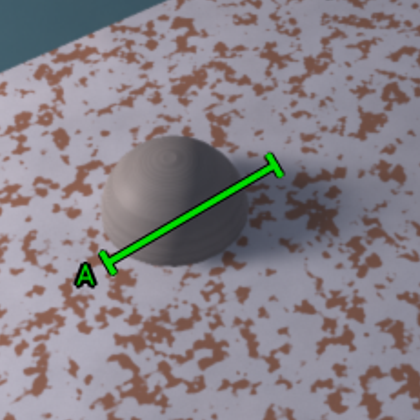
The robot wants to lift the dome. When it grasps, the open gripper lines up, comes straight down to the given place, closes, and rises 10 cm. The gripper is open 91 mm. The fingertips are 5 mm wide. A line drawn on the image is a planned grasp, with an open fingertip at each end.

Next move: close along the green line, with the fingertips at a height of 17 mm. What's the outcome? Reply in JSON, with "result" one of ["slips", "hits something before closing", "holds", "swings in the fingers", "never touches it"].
{"result": "slips"}
